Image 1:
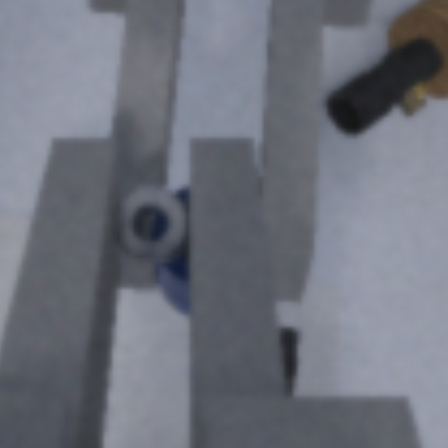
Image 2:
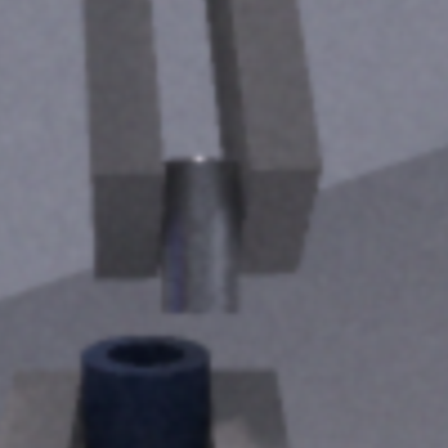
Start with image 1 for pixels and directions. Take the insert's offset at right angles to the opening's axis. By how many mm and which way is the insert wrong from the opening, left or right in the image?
7.6 mm left

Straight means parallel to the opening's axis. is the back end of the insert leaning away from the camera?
no

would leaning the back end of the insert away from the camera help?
yes

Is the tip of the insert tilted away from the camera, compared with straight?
Yes
